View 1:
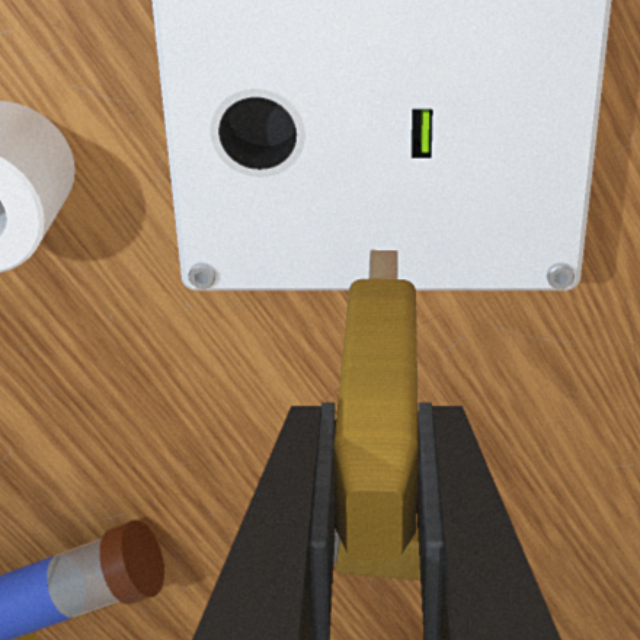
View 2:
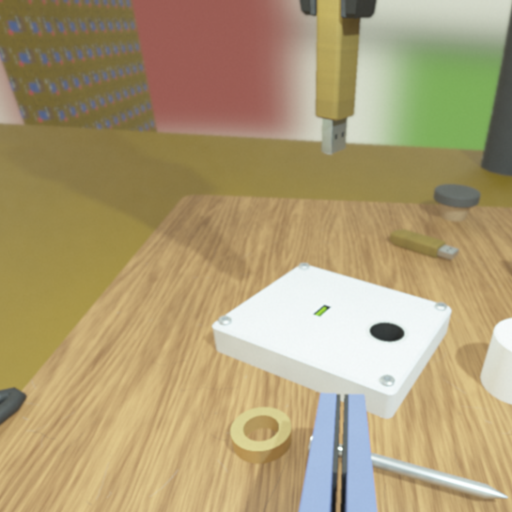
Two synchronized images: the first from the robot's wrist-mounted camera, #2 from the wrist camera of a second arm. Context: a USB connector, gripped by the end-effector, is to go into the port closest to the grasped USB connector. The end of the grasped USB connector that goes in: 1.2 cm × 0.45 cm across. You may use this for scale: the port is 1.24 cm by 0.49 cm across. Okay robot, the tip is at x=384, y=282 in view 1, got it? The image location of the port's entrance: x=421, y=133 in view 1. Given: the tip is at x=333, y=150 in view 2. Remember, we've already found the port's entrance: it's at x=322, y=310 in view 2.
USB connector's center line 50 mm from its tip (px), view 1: x=375, y=502
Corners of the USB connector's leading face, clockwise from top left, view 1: x=369, y=248, x=398, y=249, x=398, y=315, x=369, y=315
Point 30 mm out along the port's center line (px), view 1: x=427, y=190
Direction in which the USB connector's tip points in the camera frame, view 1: [0.03, -0.48, 0.88]
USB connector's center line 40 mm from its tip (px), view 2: x=339, y=22
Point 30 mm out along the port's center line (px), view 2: x=322, y=257
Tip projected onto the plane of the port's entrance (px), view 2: x=329, y=322
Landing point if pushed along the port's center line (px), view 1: x=381, y=99
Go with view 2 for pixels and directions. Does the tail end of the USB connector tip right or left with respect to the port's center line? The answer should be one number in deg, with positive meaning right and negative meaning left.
1
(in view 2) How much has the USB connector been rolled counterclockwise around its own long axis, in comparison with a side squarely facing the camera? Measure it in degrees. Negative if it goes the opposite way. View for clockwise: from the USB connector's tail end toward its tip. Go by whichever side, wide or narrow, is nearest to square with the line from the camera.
-29
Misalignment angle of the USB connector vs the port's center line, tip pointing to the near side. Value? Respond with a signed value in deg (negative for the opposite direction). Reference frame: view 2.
-1
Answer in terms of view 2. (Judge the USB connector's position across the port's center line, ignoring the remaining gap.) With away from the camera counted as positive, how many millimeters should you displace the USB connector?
11.8 mm
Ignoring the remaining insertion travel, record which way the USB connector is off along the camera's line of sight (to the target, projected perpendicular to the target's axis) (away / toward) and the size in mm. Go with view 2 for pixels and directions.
Toward, 11.8 mm
